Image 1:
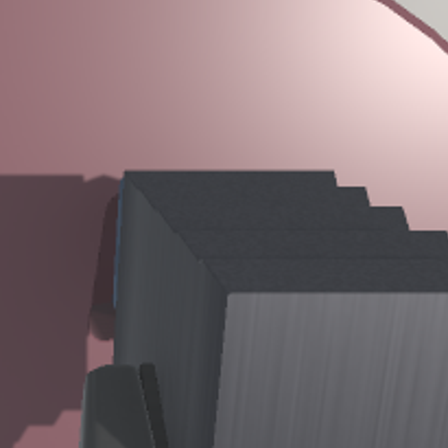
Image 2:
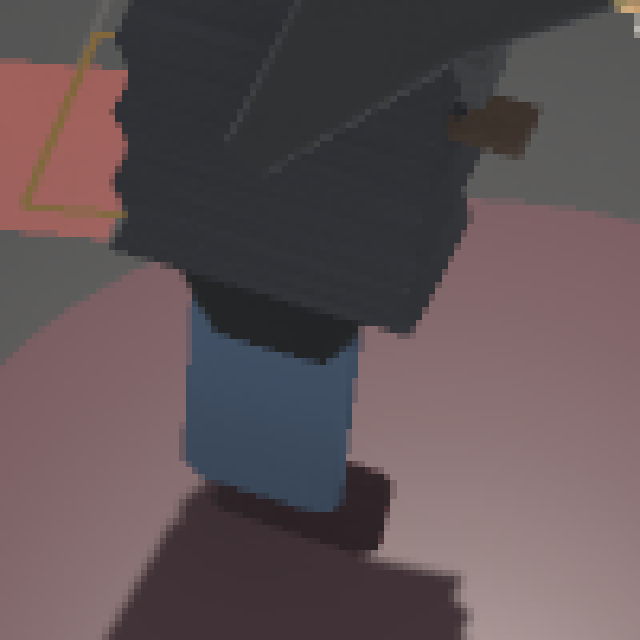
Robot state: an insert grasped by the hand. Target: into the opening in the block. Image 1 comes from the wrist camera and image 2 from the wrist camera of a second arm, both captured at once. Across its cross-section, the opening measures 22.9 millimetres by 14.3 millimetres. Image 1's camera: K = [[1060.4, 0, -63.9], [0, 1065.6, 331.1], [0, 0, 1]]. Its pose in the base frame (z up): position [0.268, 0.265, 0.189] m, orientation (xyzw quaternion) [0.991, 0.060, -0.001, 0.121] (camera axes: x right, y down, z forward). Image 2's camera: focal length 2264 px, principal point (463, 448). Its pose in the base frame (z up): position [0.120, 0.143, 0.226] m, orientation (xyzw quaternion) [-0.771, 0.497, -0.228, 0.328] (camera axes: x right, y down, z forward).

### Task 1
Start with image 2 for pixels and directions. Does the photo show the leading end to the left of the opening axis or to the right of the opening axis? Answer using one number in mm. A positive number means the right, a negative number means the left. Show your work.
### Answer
Leading end at (273, 467), opening at (312, 493)
Gap along the axis ≈ 2.1 mm
Pushed straight in, it lands at (274, 479)
Its miss has a component of 37.6 px to the left
Scale that way ≈ 7.98 px/mm
Offset = 37.6 / 7.98 = 4.7 mm
Answer: -4.7
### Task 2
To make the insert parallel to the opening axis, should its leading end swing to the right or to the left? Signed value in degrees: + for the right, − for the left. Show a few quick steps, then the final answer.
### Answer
Leading end at (273, 467)
30 mm back along its center line: (290, 283)
If it were straight, that would be at (265, 280)
The difference has a component of 24.7 px to the right
At about 8.62 px/mm, that's 24.7 / 8.62 = 2.9 mm
Its rear end leans asin(2.9 / 30) = 6° that way, so its leading end points to the left
Answer: 6
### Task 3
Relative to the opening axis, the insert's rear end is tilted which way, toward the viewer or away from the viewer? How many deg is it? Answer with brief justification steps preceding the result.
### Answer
Leading end at (273, 467)
30 mm back along its center line: (290, 283)
If it were straight, that would be at (265, 280)
The difference has a component of 3.3 px toward the viewer
At about 5.39 px/mm, that's 3.3 / 5.39 = 0.6 mm
Its rear end leans asin(0.6 / 30) = 1° that way, so its leading end points away from the viewer
Answer: toward, 1°
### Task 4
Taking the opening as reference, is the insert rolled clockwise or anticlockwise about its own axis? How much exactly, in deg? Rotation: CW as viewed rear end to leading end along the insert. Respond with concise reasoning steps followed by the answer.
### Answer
Across its leading end, its midline runs from (207, 447) to (340, 488)
Matched to the opening, that would run from (210, 441) to (337, 493)
So it's rolled about 7° anticlockwise
Answer: anticlockwise, 7°
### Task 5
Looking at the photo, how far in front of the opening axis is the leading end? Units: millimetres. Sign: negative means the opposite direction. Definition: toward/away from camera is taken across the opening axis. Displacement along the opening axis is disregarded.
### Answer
-2.7
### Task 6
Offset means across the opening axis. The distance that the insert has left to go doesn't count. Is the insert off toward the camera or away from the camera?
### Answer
away from the camera
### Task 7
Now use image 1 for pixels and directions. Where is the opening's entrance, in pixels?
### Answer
(144, 272)
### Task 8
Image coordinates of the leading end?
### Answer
(153, 239)
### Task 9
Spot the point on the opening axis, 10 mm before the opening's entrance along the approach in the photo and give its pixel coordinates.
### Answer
(156, 285)
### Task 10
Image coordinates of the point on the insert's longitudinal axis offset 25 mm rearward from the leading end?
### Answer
(191, 288)
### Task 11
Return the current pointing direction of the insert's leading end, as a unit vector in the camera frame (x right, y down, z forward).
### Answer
[0.00, -0.33, 0.94]
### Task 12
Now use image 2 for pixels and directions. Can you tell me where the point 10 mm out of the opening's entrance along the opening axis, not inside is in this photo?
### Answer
(310, 434)
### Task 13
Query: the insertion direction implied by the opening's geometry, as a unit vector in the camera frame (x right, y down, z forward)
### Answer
[-0.03, 0.73, 0.68]
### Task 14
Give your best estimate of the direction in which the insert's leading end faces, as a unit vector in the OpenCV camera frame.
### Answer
[-0.12, 0.72, 0.69]
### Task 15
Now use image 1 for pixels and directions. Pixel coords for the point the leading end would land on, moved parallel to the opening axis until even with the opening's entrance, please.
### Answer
(151, 237)
